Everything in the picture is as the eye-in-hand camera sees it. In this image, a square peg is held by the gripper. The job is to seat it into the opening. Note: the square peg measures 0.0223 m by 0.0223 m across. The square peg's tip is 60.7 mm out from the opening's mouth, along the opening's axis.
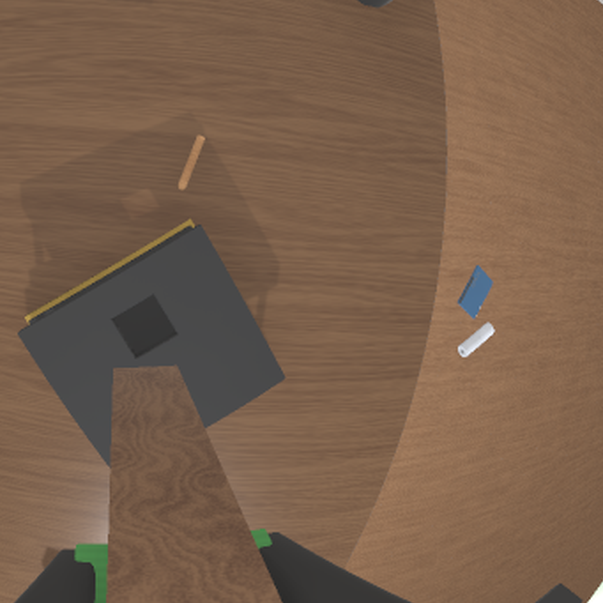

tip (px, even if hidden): (145, 395)
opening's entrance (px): (145, 326)
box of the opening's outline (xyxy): [111, 294, 177, 358]
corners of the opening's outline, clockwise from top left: (111, 318), (153, 294), (177, 334), (136, 358)
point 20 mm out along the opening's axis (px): (147, 337)
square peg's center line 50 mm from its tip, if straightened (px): (158, 470)
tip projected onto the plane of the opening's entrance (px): (137, 348)

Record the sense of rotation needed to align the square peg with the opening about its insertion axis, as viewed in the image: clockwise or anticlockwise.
anticlockwise

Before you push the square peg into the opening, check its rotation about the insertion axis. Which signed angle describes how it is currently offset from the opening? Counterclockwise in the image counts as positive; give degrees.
-29.1°

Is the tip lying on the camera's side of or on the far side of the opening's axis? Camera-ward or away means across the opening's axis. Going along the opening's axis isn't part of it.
far side

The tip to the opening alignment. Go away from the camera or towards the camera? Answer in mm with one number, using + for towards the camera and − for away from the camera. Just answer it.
10.1

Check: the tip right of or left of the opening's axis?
left

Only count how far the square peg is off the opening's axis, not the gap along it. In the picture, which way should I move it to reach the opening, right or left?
right
